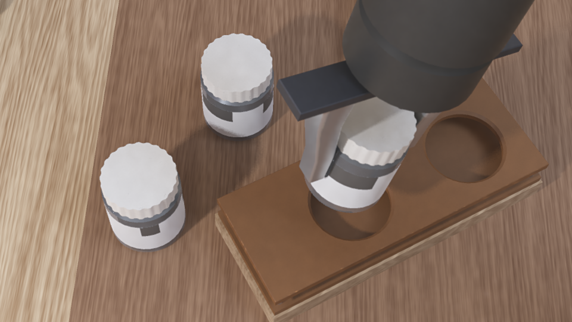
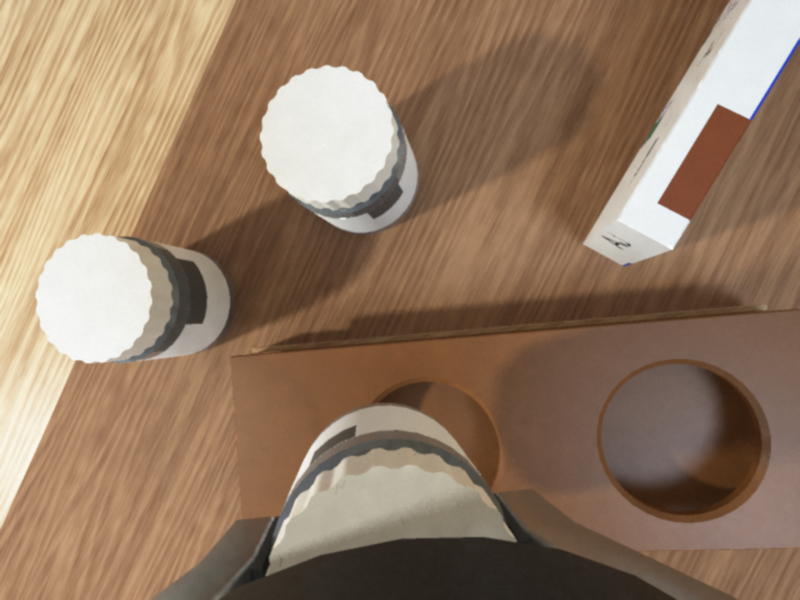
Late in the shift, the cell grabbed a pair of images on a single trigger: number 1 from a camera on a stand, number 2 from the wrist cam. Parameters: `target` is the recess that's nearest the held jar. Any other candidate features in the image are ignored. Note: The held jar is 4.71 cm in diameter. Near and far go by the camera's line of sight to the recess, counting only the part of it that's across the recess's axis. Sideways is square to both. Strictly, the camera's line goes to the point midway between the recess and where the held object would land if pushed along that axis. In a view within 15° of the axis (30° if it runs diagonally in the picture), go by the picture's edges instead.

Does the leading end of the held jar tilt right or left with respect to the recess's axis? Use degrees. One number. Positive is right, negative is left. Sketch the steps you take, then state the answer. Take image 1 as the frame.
Leading end at [343, 178]
50 mm back along its center line: [369, 127]
If it were straight, that would be at [351, 133]
The difference has a component of 16.8 px right
At about 1.93 px/mm, that's 16.8 / 1.93 = 8.7 mm
Its tail end leans asin(8.7 / 50) = 10° that way, so its leading end points left
So: -10
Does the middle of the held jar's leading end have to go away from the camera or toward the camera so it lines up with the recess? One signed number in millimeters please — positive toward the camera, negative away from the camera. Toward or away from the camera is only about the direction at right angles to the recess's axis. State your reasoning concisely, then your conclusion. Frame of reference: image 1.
Image 1: leading end at [343, 178], recess at [351, 201]
Image 2: leading end at [384, 485], recess at [428, 453]
Let g be the gap along the axis, d the offset away from image 1's camera, and s the offset to the right in image 1
s ≈ -7.1 mm
In image 1 it looks 11.4 mm out along the axis: 0.45 g + 0.89 d + 0.01 s = 11.4
In image 2 it looks 12.9 mm out along the axis: 0.27 g - 0.93 d + 0.24 s = 12.9
Solving: g = 35.9 mm, d = -5.3 mm
So: -5.3
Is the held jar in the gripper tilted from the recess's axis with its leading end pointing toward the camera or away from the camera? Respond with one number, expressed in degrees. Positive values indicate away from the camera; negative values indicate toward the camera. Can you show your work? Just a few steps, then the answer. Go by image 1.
Leading end at [343, 178]
50 mm back along its center line: [369, 127]
If it were straight, that would be at [351, 133]
The difference has a component of 10.6 px away from the camera
At about 1.64 px/mm, that's 10.6 / 1.64 = 6.5 mm
Its tail end leans asin(6.5 / 50) = 7° that way, so its leading end points toward the camera
So: -7
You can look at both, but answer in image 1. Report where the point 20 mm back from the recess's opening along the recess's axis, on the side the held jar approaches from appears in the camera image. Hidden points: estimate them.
[354, 185]
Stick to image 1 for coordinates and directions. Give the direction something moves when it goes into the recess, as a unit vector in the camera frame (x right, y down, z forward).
[-0.03, 0.48, 0.87]
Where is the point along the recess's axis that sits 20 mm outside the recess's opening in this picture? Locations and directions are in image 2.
[421, 470]
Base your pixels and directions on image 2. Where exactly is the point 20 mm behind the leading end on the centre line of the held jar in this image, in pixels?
[387, 511]
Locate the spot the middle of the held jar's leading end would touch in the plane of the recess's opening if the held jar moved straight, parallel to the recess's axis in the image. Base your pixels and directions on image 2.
[403, 452]
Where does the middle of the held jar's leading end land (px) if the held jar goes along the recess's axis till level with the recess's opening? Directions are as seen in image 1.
[338, 206]
